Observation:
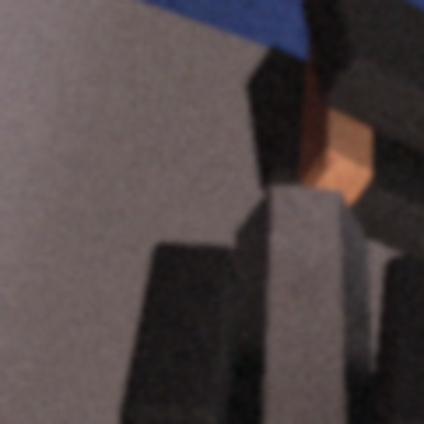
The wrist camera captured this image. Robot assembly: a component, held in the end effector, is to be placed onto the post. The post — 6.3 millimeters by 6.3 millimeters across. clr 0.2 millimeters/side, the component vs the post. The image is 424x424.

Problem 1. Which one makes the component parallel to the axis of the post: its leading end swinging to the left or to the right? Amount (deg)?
1° right
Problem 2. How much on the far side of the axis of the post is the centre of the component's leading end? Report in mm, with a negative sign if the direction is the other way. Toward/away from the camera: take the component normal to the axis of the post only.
-5.2
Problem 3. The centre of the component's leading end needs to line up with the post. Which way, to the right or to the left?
right
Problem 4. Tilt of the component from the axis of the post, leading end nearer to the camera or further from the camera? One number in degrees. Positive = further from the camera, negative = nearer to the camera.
-2
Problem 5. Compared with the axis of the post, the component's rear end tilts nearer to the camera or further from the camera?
further
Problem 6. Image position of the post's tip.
x=335, y=186
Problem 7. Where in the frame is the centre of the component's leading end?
x=301, y=233
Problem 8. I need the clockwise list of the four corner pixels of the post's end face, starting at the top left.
x=328, y=158, x=366, y=180, x=342, y=213, x=304, y=192
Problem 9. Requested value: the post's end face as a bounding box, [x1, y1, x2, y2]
[304, 158, 366, 213]
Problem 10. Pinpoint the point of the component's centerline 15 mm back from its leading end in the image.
x=300, y=319
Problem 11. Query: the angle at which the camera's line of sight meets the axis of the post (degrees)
30
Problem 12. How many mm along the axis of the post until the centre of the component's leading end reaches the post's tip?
19.3 mm
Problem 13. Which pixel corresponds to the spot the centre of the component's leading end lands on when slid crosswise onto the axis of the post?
x=333, y=276
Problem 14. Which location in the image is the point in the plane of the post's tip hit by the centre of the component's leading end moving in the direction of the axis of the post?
x=306, y=145
